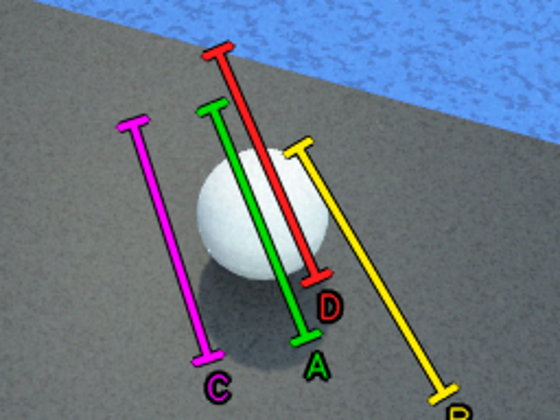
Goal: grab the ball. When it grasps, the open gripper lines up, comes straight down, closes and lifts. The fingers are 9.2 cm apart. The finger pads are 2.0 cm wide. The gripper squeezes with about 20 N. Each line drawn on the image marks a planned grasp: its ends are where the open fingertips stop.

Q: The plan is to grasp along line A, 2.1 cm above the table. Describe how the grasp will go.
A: It's held firmly, and lifts cleanly.
